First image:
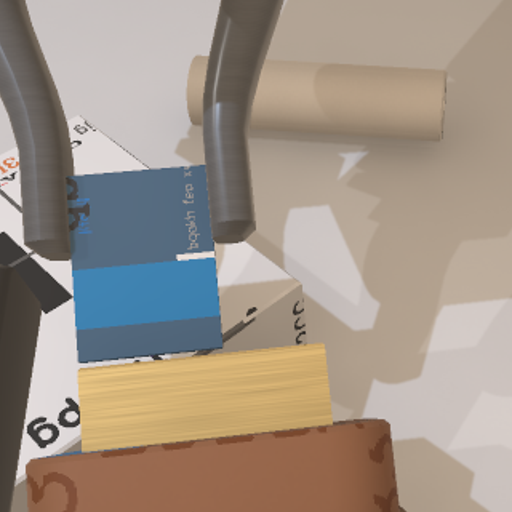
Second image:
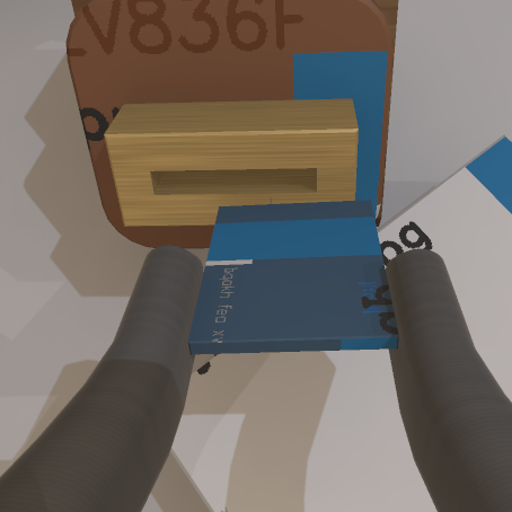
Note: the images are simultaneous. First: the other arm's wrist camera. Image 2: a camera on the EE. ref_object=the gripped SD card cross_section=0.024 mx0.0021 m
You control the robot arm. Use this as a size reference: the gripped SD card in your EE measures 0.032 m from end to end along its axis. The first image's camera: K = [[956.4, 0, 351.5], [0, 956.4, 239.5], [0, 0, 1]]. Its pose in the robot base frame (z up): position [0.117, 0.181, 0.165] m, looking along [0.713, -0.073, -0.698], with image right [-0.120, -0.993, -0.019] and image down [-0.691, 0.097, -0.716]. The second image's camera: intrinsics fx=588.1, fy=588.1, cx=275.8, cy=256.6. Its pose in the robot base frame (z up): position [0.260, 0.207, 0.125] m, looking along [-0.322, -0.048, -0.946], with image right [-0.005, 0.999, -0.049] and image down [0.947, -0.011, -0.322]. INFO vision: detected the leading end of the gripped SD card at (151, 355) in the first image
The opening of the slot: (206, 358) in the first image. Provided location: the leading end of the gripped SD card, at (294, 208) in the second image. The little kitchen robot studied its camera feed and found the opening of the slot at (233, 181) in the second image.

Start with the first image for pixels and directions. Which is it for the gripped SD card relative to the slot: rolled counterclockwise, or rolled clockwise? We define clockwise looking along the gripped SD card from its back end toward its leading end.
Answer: Counterclockwise
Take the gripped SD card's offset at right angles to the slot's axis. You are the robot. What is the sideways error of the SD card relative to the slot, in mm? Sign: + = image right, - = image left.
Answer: -9.0 mm
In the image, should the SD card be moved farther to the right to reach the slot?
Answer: Yes
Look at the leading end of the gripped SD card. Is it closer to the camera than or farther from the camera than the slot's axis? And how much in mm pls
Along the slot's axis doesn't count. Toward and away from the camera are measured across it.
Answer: 5.1 mm farther
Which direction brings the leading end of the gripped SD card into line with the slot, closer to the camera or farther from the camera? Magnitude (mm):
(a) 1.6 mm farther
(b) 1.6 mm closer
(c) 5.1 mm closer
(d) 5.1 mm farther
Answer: c
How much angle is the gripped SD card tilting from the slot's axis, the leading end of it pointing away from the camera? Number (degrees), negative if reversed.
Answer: +1
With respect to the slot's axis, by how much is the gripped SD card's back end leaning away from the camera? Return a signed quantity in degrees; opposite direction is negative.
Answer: -1
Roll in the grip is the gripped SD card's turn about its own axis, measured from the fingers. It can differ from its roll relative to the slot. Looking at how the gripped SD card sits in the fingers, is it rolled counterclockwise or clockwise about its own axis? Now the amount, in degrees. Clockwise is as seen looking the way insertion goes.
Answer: 4 deg counterclockwise
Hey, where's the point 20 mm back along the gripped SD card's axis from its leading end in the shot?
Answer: (142, 239)
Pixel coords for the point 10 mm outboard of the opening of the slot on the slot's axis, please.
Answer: (201, 298)
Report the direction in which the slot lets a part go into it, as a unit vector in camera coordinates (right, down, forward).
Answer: [0.11, 0.98, -0.17]
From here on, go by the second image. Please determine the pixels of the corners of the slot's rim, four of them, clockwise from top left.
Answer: (150, 171), (316, 168), (316, 192), (154, 195)
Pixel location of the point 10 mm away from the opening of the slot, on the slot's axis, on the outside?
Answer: (227, 214)
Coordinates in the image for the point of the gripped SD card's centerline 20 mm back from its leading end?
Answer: (293, 283)
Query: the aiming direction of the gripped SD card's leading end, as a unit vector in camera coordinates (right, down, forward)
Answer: [0.03, -0.56, 0.83]
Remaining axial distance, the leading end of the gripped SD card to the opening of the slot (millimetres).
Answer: 1.6 mm
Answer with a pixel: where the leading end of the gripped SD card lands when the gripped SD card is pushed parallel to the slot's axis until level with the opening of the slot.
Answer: (294, 203)
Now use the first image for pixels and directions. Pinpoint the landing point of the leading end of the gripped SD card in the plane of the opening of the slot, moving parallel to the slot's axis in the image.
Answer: (152, 365)
